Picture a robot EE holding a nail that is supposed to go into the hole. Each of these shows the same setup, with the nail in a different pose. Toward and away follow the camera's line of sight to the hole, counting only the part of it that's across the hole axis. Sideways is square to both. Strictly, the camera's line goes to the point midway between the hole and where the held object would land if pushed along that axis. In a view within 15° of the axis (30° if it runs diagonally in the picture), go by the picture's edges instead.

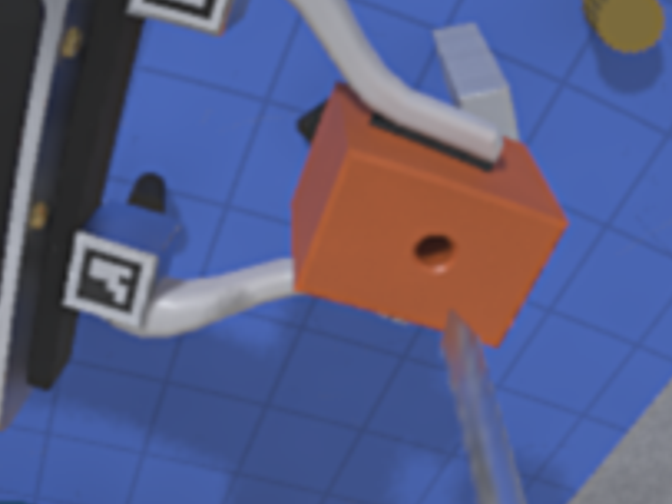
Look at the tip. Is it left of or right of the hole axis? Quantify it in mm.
0.0 mm
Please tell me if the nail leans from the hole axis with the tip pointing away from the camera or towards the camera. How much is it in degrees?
0°
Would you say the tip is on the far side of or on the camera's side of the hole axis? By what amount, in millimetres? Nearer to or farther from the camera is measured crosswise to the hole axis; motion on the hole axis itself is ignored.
0.0 mm
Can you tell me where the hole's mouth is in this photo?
(435, 253)
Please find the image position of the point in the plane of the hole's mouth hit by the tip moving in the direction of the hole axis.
(435, 253)
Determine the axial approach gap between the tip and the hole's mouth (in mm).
18.7

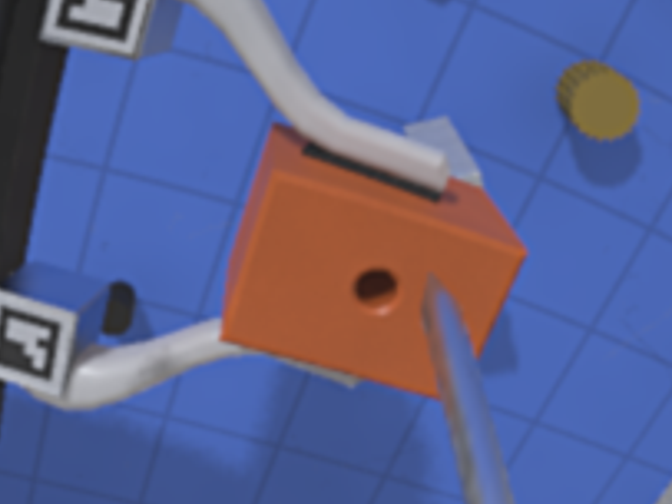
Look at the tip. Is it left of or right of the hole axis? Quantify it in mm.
8.4 mm right
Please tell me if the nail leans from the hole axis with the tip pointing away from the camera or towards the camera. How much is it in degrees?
16° towards
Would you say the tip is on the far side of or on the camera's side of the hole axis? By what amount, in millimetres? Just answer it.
0.2 mm to the camera's side
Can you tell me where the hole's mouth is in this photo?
(376, 291)
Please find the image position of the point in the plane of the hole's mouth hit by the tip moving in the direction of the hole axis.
(430, 273)
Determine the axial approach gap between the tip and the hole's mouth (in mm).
0.3

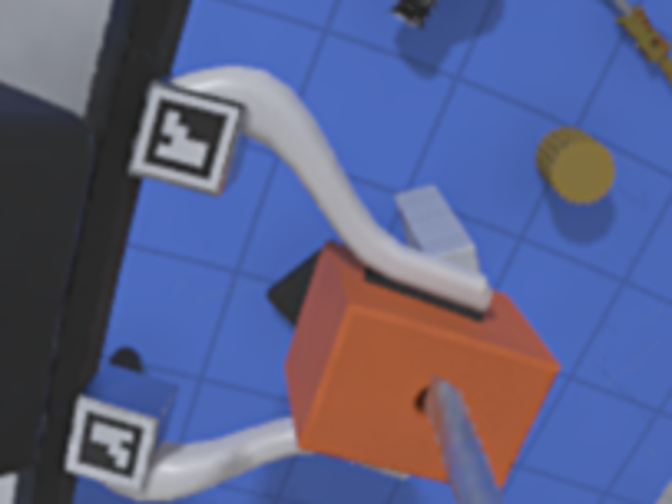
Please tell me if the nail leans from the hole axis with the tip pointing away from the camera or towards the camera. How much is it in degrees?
1° away
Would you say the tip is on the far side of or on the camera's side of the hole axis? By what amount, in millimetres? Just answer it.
9.7 mm to the camera's side
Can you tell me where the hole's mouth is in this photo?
(434, 404)
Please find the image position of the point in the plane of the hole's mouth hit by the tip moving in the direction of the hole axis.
(424, 354)
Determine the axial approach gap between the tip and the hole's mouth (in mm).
8.5

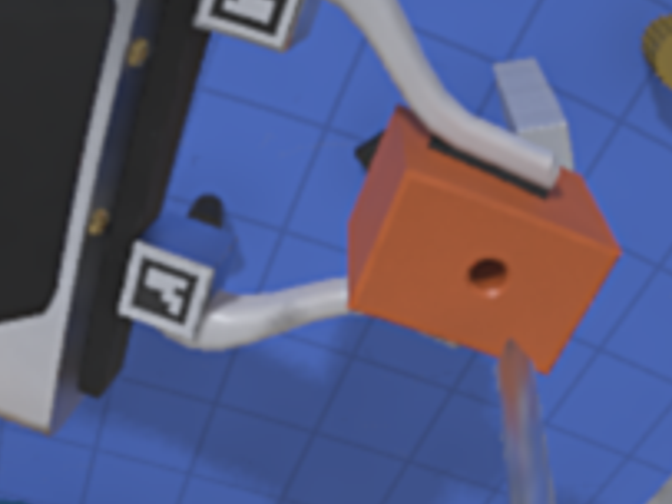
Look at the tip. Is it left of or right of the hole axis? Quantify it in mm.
1.0 mm right
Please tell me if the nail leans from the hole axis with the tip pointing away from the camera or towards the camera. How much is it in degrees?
3° away
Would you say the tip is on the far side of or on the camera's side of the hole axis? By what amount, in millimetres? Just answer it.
2.5 mm to the far side
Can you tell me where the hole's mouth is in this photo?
(488, 277)
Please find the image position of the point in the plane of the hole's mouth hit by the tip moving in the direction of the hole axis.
(497, 288)
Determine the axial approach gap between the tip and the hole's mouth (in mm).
16.9

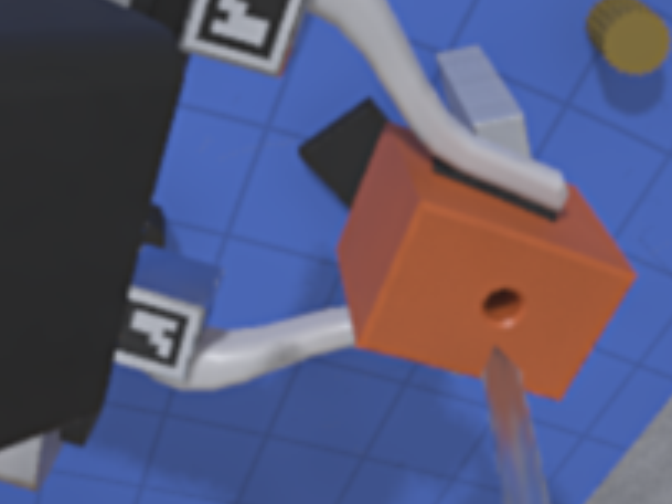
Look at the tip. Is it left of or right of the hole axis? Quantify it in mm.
3.7 mm left
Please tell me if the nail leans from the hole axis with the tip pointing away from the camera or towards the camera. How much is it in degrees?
8° away
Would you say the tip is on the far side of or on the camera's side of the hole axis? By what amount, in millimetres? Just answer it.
1.1 mm to the far side
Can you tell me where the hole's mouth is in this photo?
(503, 307)
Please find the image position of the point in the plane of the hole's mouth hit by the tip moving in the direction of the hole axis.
(484, 320)
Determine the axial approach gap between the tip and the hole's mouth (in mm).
8.0

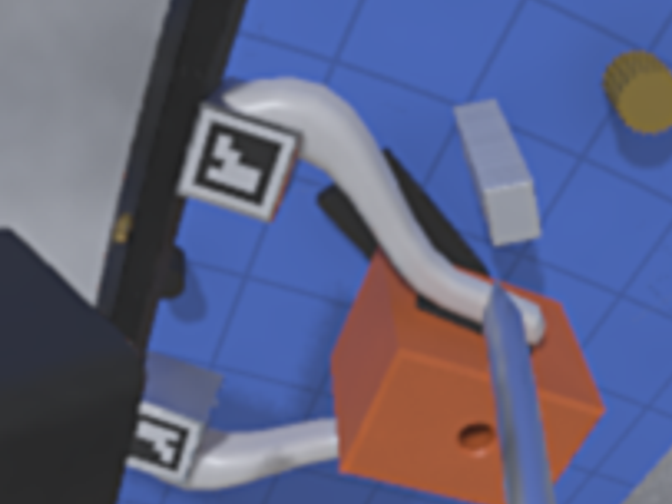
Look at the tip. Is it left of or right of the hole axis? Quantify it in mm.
10.2 mm right
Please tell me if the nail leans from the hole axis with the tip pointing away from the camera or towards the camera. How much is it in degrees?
4° towards
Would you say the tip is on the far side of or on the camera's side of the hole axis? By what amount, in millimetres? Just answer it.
32.3 mm to the camera's side
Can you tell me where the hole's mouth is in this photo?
(477, 440)
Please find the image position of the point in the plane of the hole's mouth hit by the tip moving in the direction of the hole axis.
(493, 275)
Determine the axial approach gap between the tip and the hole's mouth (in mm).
2.1
